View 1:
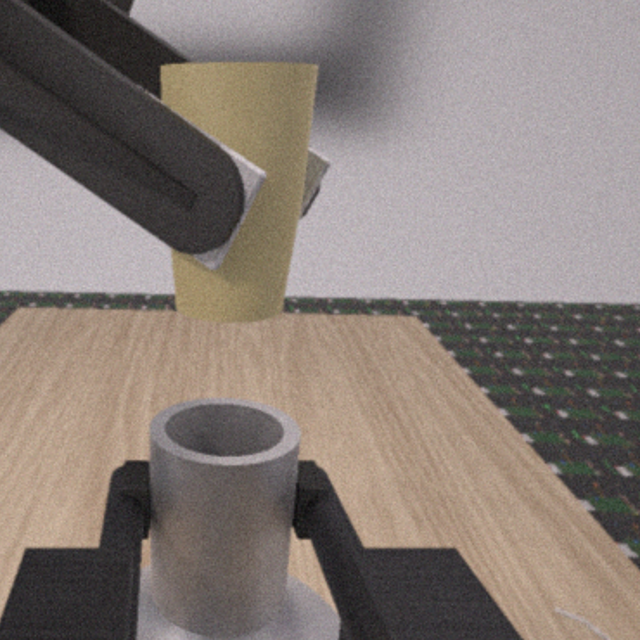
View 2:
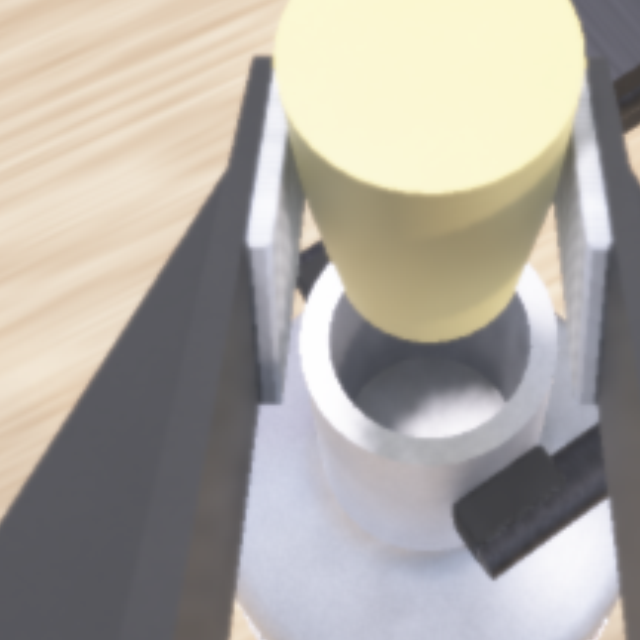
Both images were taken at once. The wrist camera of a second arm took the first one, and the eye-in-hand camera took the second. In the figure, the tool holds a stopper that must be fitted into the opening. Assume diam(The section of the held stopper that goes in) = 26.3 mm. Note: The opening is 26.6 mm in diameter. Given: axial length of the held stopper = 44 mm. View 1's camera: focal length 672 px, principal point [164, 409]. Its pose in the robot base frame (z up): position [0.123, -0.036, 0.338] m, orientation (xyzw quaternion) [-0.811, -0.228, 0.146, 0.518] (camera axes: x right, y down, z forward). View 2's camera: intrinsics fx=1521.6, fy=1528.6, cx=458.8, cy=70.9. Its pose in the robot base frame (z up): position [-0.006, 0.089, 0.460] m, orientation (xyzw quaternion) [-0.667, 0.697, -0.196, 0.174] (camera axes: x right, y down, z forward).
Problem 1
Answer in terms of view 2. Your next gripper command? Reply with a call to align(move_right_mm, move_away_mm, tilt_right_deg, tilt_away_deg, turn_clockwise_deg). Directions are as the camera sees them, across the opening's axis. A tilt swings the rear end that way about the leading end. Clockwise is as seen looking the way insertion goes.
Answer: align(0.0, 0.1, 0, 0, 0)
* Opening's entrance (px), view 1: [224, 428]
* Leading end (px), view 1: [228, 307]
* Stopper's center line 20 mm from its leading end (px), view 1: [233, 206]
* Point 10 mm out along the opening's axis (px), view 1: [226, 386]
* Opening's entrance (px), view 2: [429, 337]
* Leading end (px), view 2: [429, 251]
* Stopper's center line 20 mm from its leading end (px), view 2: [429, 173]
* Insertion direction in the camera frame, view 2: [-0.02, 0.51, 0.86]
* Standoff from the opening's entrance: 28 mm
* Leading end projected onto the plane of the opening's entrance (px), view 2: [429, 337]
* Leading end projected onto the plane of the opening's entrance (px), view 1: [224, 427]
